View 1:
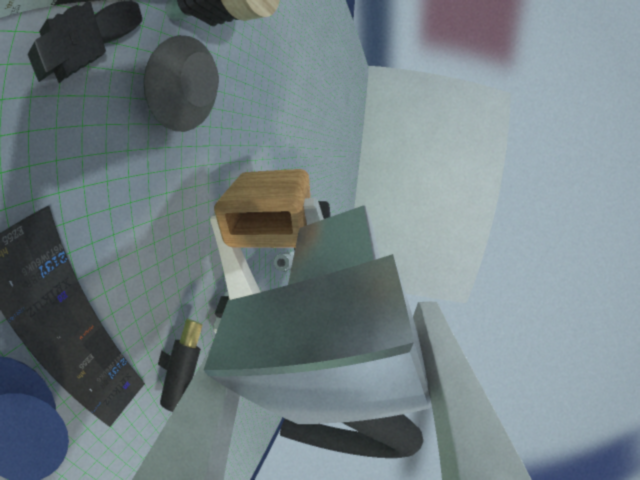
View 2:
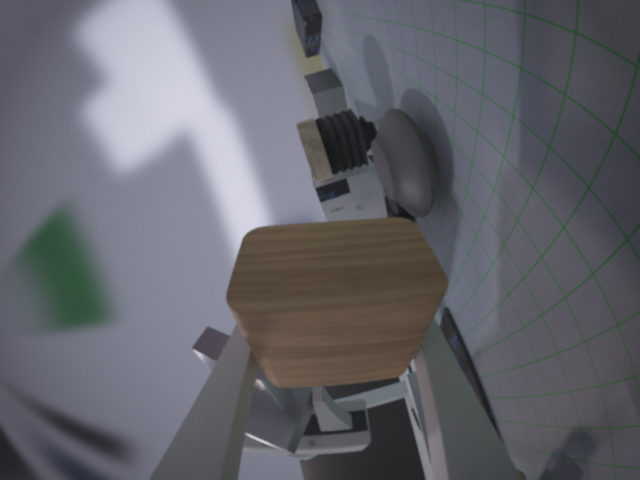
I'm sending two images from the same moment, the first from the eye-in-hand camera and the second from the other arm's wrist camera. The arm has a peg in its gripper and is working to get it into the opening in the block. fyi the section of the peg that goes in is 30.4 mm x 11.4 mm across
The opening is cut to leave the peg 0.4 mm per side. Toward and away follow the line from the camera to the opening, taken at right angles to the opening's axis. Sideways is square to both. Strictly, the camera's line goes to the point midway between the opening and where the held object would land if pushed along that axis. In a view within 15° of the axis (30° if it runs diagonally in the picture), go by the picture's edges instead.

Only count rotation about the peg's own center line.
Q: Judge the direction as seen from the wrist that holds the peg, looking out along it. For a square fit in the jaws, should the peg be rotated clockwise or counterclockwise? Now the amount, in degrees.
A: 22 deg clockwise
